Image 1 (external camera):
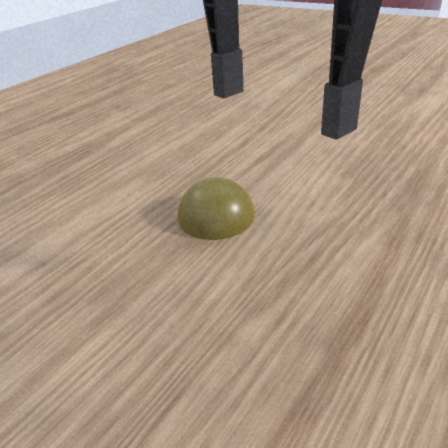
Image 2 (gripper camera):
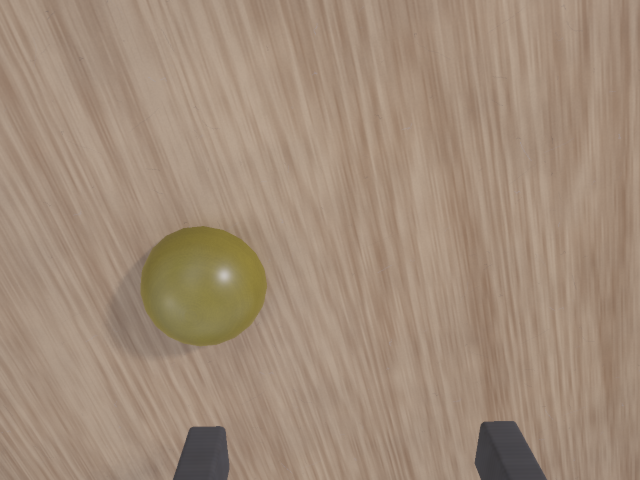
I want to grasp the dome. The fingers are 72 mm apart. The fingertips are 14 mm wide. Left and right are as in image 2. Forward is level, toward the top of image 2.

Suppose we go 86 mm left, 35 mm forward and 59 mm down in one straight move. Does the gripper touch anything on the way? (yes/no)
no
